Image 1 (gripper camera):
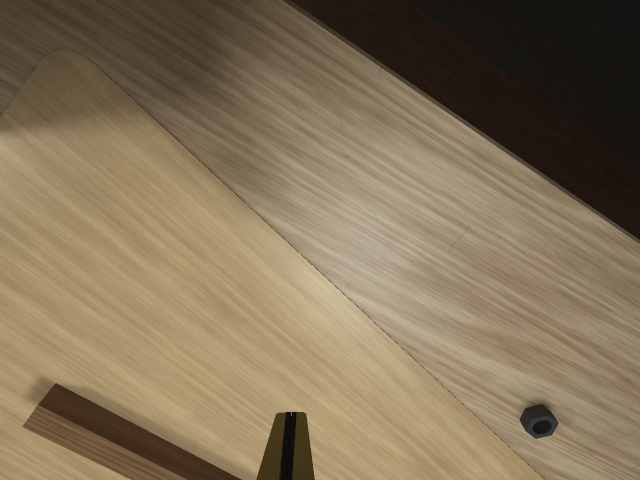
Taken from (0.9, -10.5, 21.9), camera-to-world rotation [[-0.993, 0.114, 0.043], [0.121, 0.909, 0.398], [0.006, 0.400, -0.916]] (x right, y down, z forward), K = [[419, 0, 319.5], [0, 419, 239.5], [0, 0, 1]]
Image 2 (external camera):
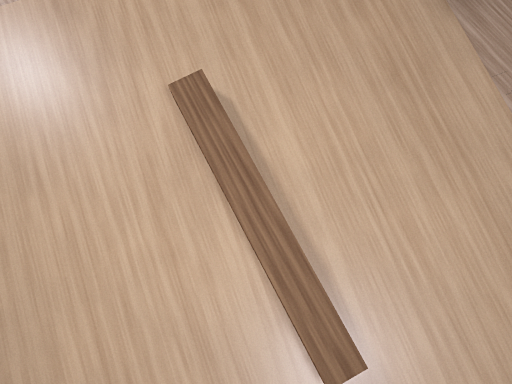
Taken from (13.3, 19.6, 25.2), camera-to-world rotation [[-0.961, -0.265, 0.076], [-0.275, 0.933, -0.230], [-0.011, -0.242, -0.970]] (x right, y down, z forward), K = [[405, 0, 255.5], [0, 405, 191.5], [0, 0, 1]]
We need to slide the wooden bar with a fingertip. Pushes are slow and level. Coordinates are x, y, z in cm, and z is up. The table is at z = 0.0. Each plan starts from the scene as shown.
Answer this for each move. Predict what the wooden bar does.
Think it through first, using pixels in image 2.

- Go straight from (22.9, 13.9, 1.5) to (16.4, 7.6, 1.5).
Center of mass: (259, 217)
Path: (135, 157) to (264, 93)
Looking along the push, its line passes 6.9 cm left of the center of mass.
Pushing on the left turns it clockwise.
Answer: It slides, and turns clockwise by about 25° (seen from above).

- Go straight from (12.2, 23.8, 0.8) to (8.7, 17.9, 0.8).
Center of mass: (259, 217)
Path: (258, 372) to (343, 285)
Looking along the push, its line passes 6.3 cm right of the center of mass.
Pushing on the right turns it counterclockwise.
Answer: It slides, and turns counterclockwise by about 20° (seen from above).

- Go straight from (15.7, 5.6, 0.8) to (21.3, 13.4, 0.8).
Center of mass: (259, 217)
Path: (282, 75) to (165, 160)
Looking along the push, its line passes 6.6 cm right of the center of mass.
Pushing on the right turns it counterclockwise.
Answer: It slides, and turns counterclockwise by about 25° (seen from above).

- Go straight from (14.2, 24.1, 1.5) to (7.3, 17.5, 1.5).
Center of mass: (259, 217)
Path: (222, 369) to (370, 286)
Looking along the push, its line passes 6.6 cm right of the center of mass.
Pushing on the right turns it counterclockwise.
Answer: It slides, and turns counterclockwise by about 25° (seen from above).

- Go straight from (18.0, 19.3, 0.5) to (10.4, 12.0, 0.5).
Center of mass: (259, 217)
Path: (186, 265) to (336, 186)
Looking along the push, its line passes 0.5 cm right of the center of mass.
Pushing on the right turns it counterclockwise.
Answer: It slides, and turns counterclockwise by about 35° (seen from above).
